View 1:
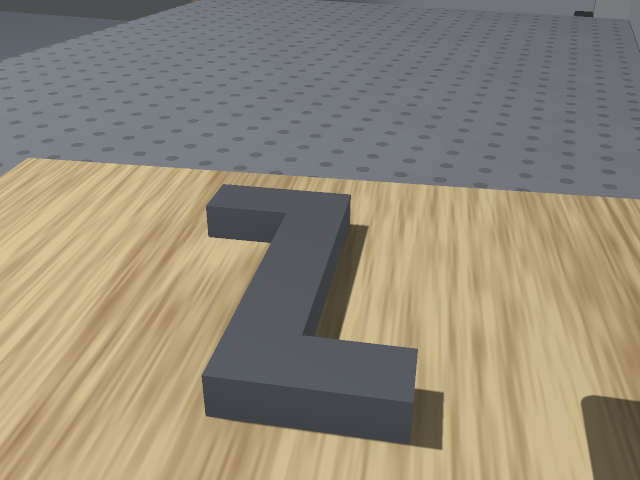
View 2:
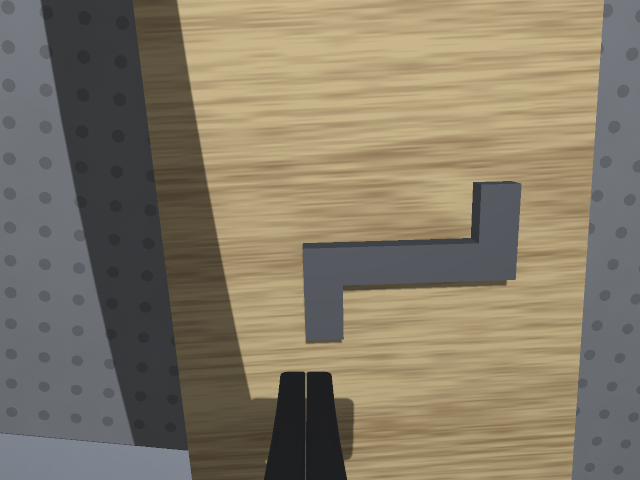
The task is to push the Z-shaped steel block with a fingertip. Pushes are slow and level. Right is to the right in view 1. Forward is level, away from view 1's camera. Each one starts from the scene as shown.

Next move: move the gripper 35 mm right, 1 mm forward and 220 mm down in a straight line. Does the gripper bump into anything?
Yes.

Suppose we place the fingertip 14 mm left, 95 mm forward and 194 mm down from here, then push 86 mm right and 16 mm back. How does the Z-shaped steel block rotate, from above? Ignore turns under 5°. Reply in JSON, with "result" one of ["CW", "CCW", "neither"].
{"result": "CW"}

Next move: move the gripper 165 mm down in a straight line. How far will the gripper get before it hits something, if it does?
All the way

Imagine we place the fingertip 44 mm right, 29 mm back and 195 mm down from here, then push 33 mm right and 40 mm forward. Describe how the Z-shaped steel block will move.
It slides, and turns counterclockwise by about 20° (seen from above).

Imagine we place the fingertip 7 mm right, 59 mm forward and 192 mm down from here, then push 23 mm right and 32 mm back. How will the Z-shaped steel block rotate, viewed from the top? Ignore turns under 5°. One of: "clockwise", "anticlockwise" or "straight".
anticlockwise

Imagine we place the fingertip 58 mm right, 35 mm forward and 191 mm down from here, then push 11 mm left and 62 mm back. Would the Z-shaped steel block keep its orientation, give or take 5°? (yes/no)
no
